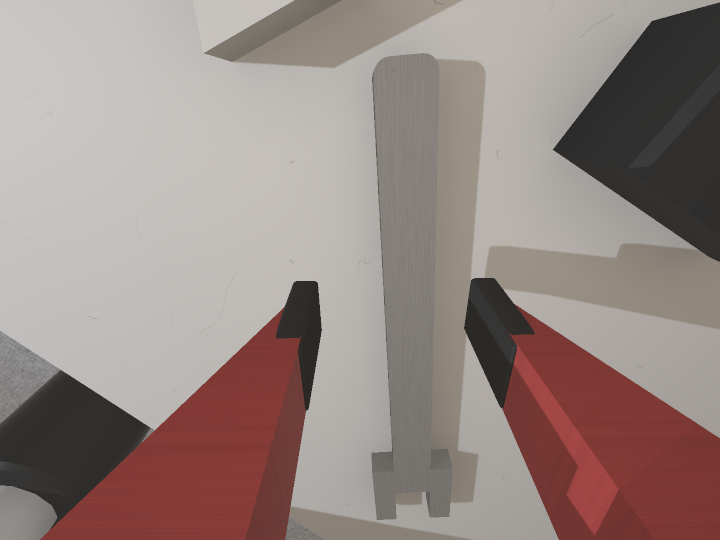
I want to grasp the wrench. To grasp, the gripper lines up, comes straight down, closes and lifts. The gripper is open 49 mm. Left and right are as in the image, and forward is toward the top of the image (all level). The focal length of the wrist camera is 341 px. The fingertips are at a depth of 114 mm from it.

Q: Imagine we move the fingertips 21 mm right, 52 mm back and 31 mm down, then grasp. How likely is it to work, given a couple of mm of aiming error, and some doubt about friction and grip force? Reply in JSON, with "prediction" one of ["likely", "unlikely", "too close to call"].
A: {"prediction": "unlikely"}
